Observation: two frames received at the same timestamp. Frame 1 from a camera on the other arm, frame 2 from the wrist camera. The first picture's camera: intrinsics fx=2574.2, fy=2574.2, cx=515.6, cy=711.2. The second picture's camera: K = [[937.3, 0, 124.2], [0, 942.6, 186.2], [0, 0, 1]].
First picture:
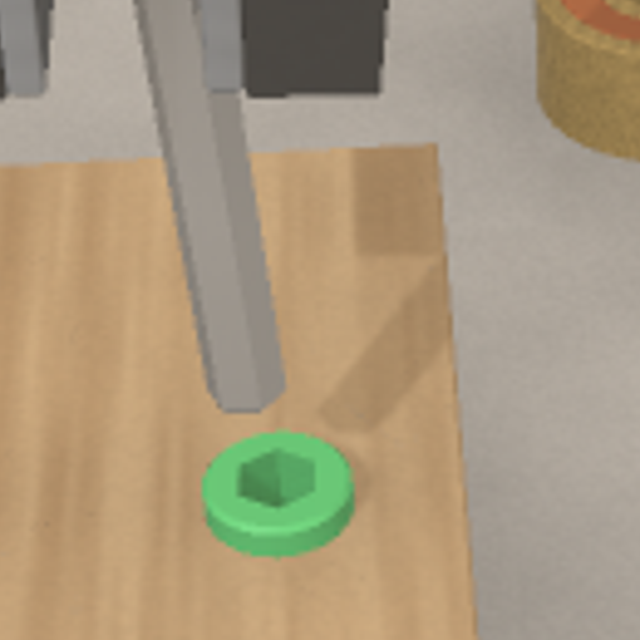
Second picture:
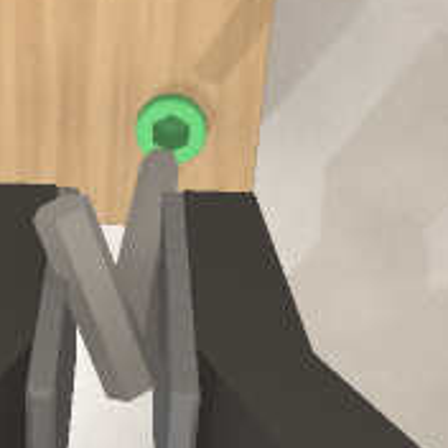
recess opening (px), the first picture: (276,478)
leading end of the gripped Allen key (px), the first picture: (247,393)
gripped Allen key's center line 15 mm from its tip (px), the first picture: (214,205)
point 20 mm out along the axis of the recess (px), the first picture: (251,248)
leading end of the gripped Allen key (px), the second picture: (160,163)
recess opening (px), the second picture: (171,133)
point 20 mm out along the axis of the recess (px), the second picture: (168,197)
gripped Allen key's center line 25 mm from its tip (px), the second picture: (144,248)
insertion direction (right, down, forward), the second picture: [0.06, -0.46, 0.88]
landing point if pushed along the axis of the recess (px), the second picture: (162,138)
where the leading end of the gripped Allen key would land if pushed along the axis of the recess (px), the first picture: (258,487)
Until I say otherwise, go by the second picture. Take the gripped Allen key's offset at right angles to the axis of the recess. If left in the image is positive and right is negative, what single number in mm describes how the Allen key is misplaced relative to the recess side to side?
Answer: +1 mm
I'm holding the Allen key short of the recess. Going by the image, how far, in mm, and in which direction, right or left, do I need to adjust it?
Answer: 1 mm, right
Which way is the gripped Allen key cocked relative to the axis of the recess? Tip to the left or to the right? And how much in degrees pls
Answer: 3 deg right
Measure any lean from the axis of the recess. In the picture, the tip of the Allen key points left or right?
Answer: right
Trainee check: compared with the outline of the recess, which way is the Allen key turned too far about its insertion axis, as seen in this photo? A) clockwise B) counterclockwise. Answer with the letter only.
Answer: B
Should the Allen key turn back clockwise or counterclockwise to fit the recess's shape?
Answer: clockwise
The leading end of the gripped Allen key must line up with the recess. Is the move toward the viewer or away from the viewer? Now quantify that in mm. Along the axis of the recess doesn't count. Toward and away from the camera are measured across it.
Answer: 1 mm toward
